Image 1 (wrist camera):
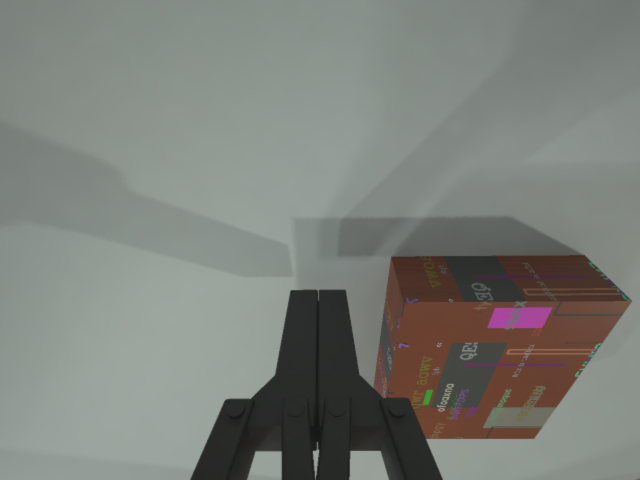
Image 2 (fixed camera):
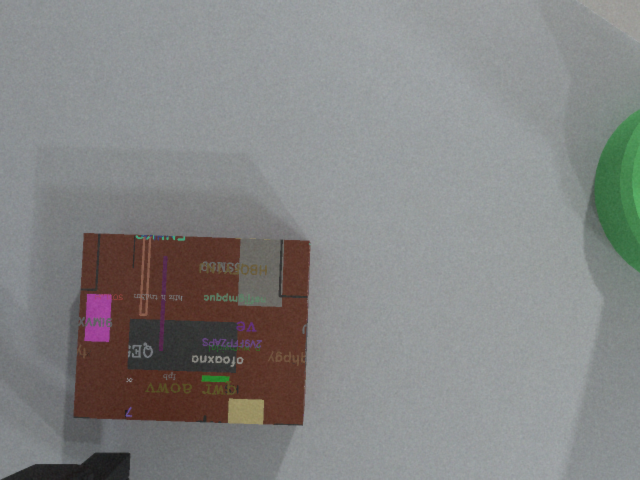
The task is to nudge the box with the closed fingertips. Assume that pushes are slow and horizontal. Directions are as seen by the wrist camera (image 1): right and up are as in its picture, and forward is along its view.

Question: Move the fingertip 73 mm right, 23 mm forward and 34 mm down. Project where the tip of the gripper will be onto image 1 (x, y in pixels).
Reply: (485, 371)

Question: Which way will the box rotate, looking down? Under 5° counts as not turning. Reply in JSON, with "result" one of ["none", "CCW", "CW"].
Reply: {"result": "none"}

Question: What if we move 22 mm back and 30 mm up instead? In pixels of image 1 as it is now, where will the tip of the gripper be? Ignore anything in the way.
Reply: (318, 217)

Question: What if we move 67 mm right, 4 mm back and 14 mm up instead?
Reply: (507, 265)
